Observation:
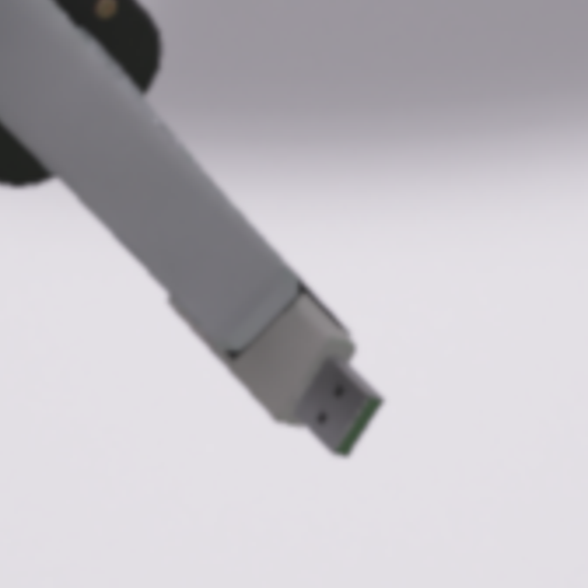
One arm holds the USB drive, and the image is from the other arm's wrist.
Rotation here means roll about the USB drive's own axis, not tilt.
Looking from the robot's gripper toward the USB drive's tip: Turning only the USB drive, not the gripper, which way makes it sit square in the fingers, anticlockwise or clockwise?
anticlockwise

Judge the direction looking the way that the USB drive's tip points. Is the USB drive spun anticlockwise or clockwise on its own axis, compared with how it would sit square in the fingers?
clockwise

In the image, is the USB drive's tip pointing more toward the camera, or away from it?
toward
